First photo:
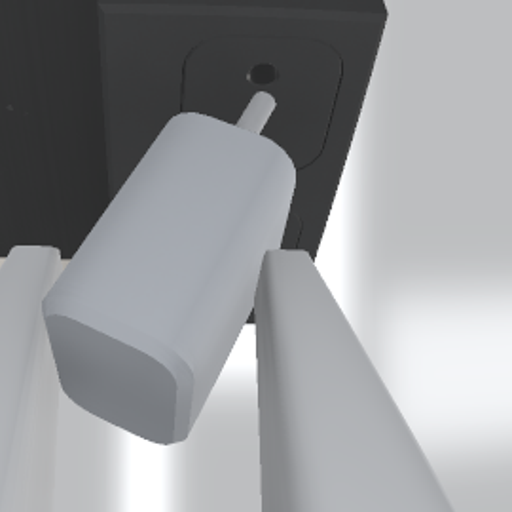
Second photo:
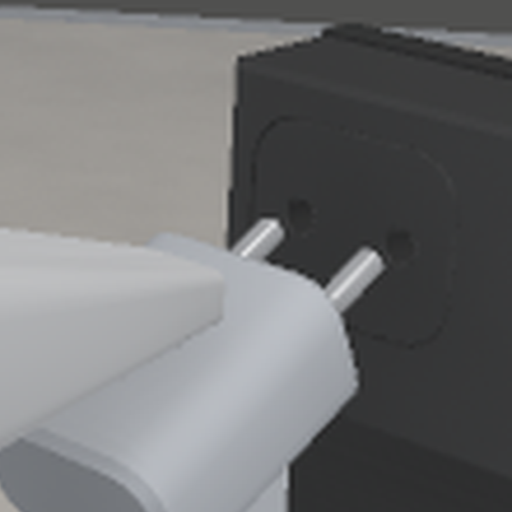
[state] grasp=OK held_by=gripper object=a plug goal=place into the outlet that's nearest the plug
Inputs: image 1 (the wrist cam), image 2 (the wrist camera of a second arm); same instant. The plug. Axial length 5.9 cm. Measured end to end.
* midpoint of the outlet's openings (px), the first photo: [257, 110]
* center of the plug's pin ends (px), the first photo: [259, 135]
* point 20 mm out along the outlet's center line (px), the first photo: [266, 188]
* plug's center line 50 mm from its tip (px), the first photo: [139, 341]
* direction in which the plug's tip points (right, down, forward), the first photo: [0.43, -0.67, 0.61]
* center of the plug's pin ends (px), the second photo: [322, 242]
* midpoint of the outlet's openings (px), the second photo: [348, 232]
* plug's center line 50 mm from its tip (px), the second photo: [111, 460]
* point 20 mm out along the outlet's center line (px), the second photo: [265, 261]
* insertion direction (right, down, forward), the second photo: [0.67, -0.30, 0.67]
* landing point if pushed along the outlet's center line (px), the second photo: [349, 233]
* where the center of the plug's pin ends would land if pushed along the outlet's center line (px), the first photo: [257, 111]
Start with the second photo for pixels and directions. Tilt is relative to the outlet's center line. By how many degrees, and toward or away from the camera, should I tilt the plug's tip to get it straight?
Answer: 14 degrees, away from the camera.
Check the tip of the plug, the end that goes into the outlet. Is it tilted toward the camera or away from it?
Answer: Toward the camera
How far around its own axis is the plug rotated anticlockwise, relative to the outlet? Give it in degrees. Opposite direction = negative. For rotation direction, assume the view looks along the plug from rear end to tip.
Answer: 0
